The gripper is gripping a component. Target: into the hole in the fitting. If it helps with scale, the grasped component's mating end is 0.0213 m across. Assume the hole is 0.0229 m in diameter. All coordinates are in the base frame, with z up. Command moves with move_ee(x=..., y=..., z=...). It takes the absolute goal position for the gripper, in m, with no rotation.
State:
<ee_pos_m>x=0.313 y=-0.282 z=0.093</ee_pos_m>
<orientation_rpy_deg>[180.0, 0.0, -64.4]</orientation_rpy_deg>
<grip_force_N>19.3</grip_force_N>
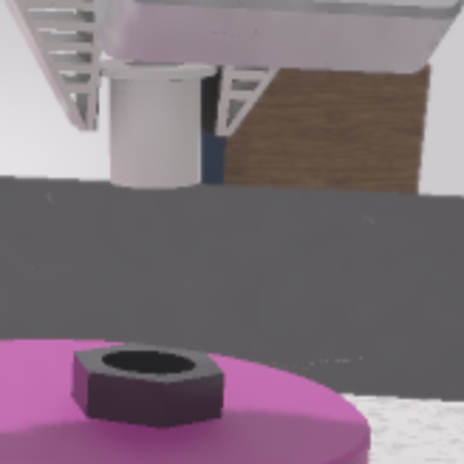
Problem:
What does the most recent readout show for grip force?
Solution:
19.3 N
